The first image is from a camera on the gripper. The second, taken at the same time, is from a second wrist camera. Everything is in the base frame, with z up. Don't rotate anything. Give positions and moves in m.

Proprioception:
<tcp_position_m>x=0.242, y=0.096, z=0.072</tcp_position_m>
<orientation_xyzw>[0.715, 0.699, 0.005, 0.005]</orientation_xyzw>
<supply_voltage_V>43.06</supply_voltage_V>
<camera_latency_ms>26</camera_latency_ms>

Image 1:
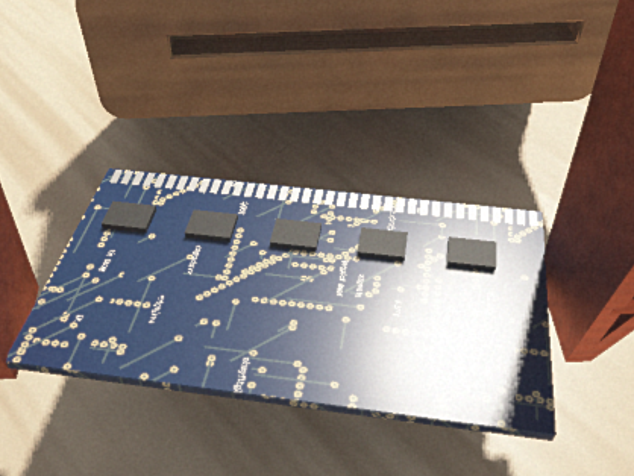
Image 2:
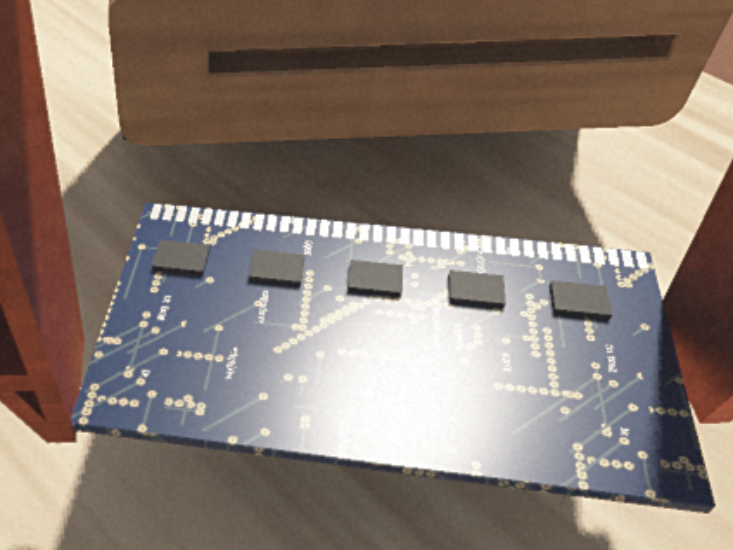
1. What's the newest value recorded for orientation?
[0.715, 0.699, 0.005, 0.005]
